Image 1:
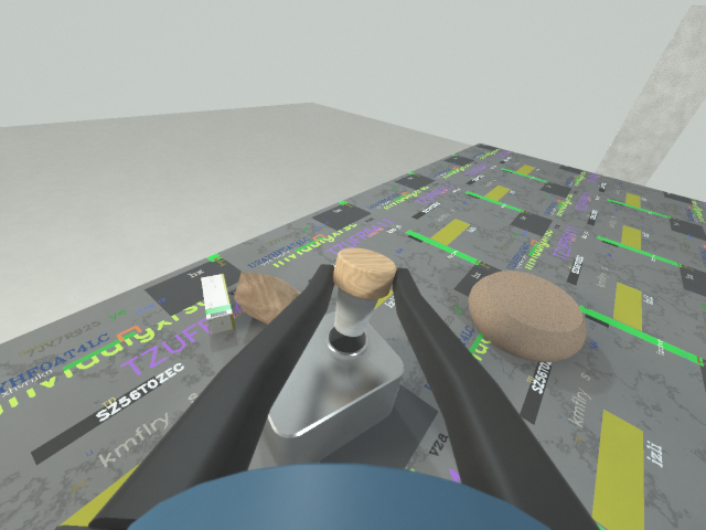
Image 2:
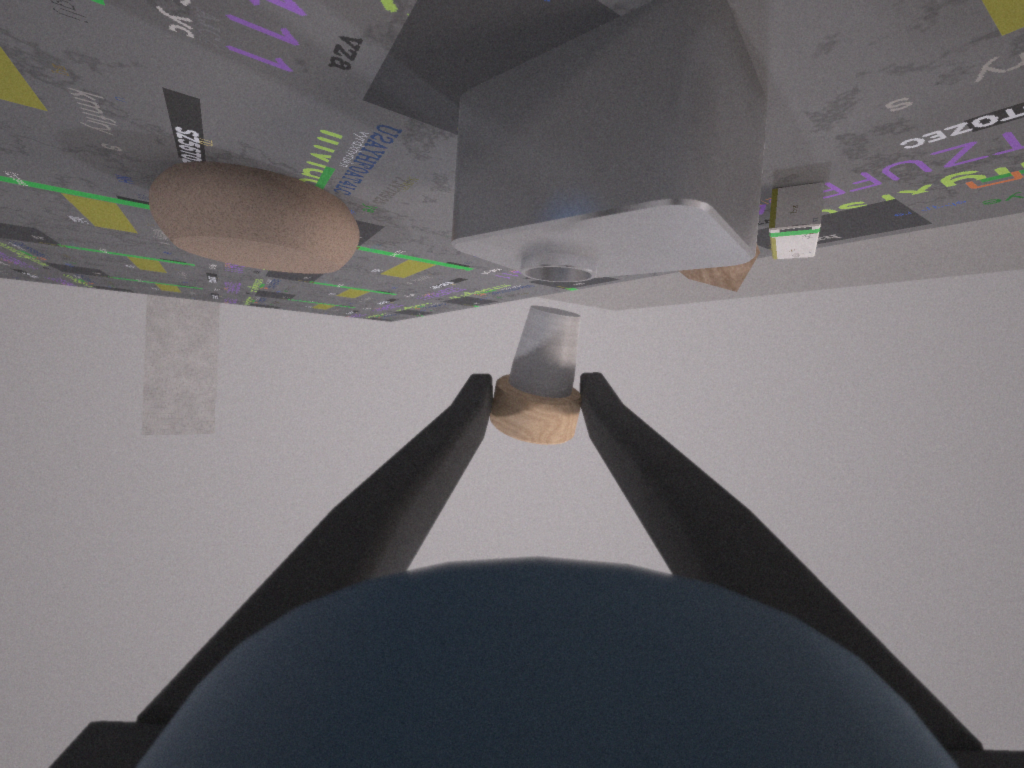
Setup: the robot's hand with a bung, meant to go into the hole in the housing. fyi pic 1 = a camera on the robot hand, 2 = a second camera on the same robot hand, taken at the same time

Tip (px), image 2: [555, 311]
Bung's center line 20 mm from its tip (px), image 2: [543, 369]
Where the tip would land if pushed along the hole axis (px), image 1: [347, 342]
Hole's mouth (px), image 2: [558, 274]
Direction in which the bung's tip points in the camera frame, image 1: [-0.24, 0.90, 0.38]
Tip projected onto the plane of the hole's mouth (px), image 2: [558, 272]
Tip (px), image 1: [349, 327]
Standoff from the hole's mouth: 12.6 mm
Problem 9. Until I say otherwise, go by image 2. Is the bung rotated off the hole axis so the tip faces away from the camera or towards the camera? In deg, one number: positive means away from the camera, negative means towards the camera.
-14.0
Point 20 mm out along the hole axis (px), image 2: [554, 334]
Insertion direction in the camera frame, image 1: [-0.10, 0.80, 0.60]
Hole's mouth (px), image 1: [347, 337]
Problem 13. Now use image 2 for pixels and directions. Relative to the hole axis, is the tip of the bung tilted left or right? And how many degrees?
8.0° right
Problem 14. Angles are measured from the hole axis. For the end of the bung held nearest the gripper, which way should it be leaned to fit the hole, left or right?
right
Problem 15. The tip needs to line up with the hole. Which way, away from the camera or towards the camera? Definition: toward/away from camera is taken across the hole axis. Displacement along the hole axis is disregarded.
Away
